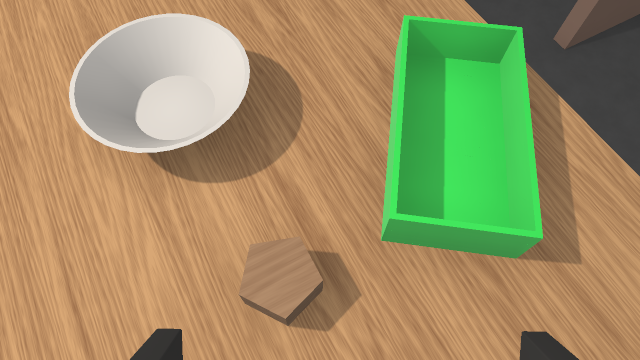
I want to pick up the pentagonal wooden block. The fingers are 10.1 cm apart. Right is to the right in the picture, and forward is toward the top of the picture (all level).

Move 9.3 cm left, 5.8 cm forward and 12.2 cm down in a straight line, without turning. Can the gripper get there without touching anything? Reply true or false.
false
